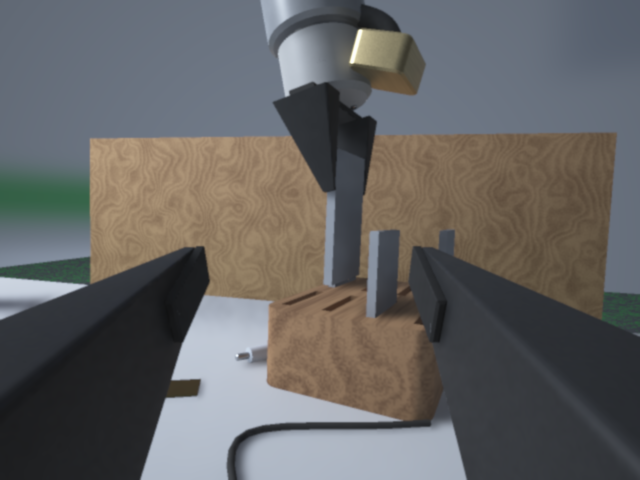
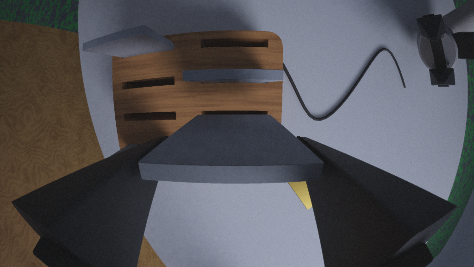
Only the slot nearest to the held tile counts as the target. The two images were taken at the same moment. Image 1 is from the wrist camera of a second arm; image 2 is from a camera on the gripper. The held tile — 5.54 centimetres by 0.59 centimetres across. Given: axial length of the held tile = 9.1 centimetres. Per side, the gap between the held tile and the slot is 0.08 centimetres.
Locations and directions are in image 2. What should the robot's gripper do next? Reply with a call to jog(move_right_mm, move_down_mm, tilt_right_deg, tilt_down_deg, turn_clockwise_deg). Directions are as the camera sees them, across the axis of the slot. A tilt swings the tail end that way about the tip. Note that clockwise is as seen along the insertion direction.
jog(0.1, 0.2, 0, 0, 0)

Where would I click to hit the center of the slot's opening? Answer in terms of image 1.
[341, 302]

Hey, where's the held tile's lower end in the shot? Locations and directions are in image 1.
[342, 279]

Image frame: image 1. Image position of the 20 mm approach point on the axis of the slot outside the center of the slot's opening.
[342, 275]

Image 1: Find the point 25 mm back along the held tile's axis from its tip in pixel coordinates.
[344, 245]

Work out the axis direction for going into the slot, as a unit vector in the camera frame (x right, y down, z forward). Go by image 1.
[-0.03, 1.00, 0.07]

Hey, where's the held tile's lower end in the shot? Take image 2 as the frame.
[233, 118]

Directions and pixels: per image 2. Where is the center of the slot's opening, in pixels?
[234, 114]

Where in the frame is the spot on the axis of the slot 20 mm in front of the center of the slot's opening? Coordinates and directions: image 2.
[234, 119]

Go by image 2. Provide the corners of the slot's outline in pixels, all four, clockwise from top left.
[201, 110], [267, 110], [267, 119], [201, 119]

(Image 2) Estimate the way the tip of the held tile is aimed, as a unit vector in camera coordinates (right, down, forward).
[0.00, -0.25, 0.97]

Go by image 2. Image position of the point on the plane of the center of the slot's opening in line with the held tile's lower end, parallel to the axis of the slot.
[234, 114]

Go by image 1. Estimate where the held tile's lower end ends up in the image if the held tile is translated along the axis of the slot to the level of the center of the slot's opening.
[342, 302]
